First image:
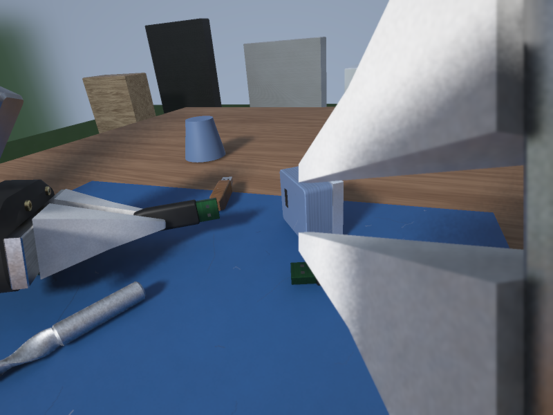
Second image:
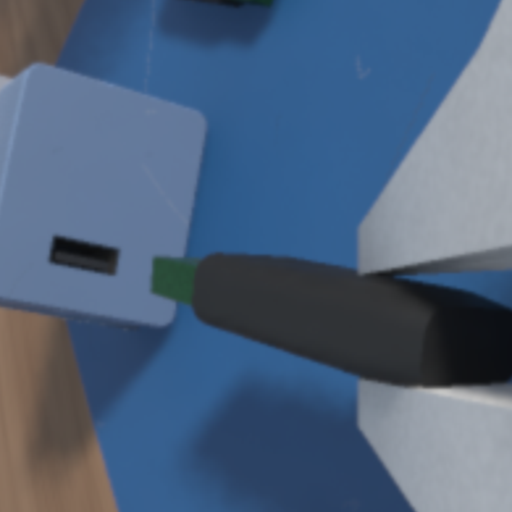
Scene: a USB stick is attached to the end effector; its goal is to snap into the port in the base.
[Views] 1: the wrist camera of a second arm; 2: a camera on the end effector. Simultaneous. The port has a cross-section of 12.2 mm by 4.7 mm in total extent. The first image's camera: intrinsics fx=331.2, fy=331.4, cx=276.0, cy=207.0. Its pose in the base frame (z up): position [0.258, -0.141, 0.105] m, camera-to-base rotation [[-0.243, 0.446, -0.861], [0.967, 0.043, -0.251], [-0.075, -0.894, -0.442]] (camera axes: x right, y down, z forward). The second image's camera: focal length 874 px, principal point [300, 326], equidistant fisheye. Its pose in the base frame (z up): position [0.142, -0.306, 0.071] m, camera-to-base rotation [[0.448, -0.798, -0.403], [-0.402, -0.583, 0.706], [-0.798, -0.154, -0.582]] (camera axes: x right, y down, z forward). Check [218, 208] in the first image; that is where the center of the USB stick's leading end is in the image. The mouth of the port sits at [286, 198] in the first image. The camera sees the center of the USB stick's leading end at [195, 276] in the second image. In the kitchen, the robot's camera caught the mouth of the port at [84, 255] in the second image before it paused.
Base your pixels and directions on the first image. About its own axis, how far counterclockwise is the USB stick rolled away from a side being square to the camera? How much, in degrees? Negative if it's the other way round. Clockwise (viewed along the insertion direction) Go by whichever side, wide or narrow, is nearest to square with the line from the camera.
-16
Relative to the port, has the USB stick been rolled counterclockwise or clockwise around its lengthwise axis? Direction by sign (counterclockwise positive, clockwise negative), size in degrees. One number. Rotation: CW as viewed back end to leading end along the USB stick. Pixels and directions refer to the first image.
9
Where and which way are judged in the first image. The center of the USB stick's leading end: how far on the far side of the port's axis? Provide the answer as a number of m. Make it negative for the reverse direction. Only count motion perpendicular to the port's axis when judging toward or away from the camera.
0.003
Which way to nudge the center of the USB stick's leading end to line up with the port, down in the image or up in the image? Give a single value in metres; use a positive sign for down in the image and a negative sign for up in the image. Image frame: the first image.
0.003
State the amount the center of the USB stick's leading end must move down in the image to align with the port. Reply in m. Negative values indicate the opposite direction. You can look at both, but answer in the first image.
0.003
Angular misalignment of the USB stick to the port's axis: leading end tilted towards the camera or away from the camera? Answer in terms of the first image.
Towards
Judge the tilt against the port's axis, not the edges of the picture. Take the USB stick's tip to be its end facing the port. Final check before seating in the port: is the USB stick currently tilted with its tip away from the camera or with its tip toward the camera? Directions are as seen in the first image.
It is tilted with its tip 7° toward the camera.
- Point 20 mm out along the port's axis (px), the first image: [255, 204]
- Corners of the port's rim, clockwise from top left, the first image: [284, 187], [287, 190], [288, 208], [285, 205]
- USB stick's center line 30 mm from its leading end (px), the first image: [165, 217]
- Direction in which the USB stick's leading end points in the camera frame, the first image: [0.97, -0.18, 0.15]
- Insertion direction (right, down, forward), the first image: [0.94, -0.21, 0.27]
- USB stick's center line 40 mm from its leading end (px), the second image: [422, 334]
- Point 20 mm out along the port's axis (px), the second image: [135, 252]
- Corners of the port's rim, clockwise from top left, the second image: [53, 234], [120, 248], [115, 276], [48, 263]
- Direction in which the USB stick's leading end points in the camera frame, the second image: [-0.57, -0.17, 0.80]
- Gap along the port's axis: 0.041 m
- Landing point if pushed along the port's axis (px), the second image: [73, 277]
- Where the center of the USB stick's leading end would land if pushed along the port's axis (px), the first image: [283, 193]
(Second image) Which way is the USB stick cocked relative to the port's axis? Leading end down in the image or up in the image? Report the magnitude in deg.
Up, 7 degrees
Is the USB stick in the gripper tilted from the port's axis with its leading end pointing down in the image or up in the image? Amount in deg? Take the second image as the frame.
Up, 7 degrees
